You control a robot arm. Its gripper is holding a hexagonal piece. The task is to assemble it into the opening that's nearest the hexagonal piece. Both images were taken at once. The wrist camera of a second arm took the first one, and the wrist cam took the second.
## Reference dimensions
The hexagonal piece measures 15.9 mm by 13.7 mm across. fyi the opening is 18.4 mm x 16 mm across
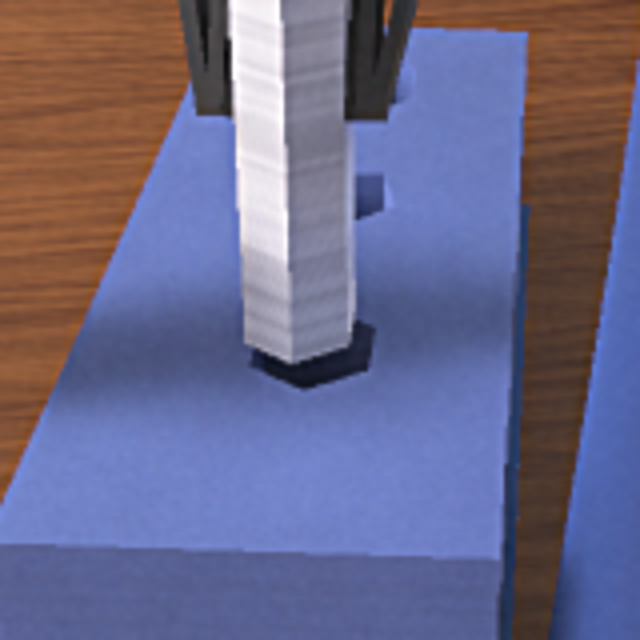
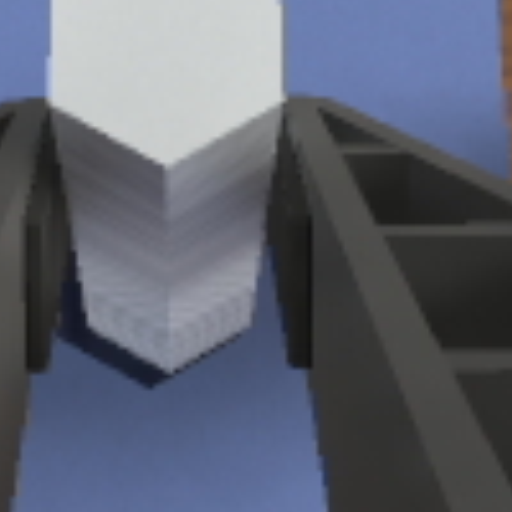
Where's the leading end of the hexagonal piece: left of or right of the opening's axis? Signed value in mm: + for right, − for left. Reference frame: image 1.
-1.6
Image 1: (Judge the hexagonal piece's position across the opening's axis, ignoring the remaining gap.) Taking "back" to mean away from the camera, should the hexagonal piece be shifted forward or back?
forward
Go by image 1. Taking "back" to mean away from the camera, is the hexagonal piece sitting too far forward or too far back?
too far back
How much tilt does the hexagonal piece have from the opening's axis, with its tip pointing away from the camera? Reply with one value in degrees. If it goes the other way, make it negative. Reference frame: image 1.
0
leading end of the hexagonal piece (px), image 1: x=301, y=325
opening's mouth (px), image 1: x=313, y=346
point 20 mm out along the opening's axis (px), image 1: x=310, y=222
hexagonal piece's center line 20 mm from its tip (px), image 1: x=297, y=200
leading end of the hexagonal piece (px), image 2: x=169, y=280
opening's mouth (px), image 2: x=149, y=284
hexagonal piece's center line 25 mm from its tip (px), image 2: x=168, y=203
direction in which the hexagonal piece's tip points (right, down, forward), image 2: [-0.02, 0.39, 0.92]
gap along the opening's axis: 3.0 mm
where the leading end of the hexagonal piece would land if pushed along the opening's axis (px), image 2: x=169, y=288
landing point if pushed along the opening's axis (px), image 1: x=301, y=344
